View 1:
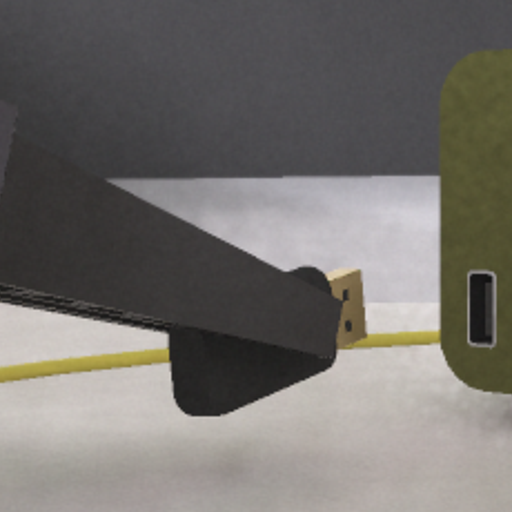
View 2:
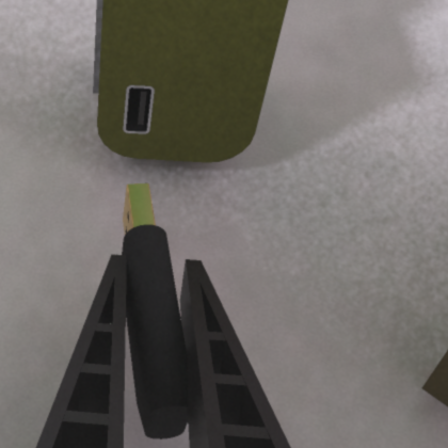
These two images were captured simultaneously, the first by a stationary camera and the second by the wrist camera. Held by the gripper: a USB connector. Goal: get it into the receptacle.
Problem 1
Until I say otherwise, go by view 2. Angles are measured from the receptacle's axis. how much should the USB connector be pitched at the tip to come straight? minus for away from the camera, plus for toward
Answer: -8°
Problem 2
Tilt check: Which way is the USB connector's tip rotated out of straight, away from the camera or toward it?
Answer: The tip is rotated 8° toward the camera.
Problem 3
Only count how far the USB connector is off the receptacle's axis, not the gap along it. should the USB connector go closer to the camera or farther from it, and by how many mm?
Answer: farther from the camera, 3.5 mm
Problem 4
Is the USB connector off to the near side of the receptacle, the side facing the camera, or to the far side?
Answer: near
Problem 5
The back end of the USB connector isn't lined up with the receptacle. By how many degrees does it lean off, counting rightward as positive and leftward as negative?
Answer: +8°
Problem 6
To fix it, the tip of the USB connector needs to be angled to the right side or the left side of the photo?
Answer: It needs to be angled to the right side.
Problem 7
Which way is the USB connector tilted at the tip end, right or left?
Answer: Left
